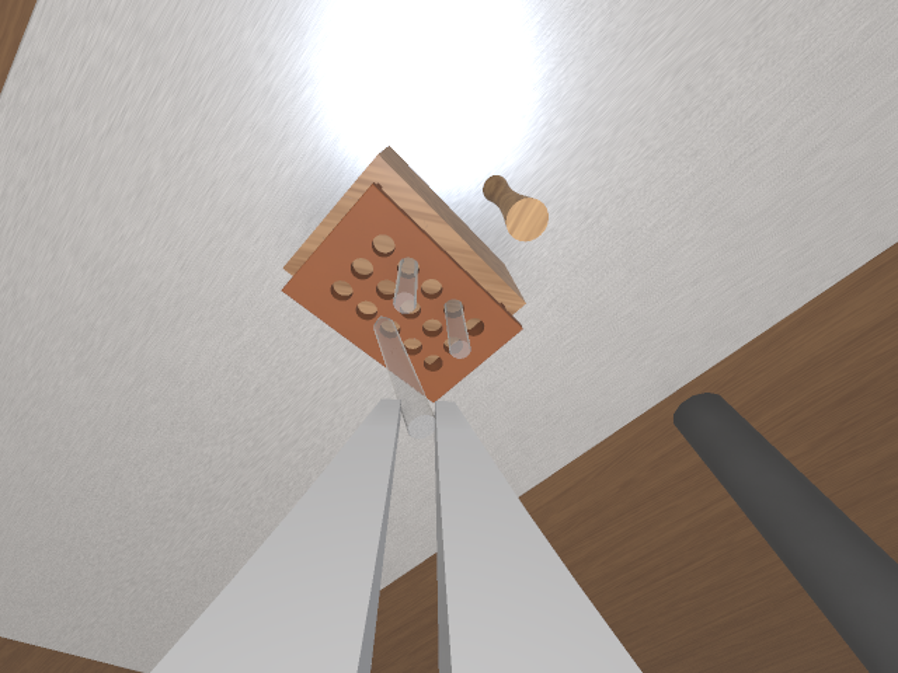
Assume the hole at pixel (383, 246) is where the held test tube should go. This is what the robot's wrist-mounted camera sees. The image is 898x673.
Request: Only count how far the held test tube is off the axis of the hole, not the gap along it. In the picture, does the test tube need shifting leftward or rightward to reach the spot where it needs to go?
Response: It needs shifting leftward.
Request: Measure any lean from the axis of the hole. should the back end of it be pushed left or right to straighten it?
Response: left
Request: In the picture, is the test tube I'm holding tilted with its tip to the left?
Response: Yes
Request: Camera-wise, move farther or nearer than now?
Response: Nearer
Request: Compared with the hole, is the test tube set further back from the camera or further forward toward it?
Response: Further back
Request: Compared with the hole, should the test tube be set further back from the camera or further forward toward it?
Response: Further forward
